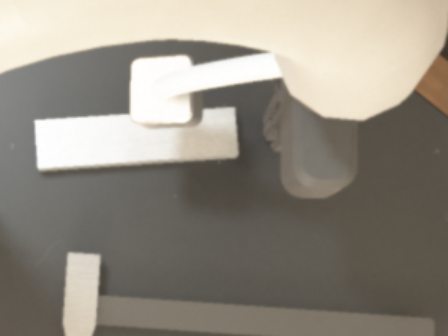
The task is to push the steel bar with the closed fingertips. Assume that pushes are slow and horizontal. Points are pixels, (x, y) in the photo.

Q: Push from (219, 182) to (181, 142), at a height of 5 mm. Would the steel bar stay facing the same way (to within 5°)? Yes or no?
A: No
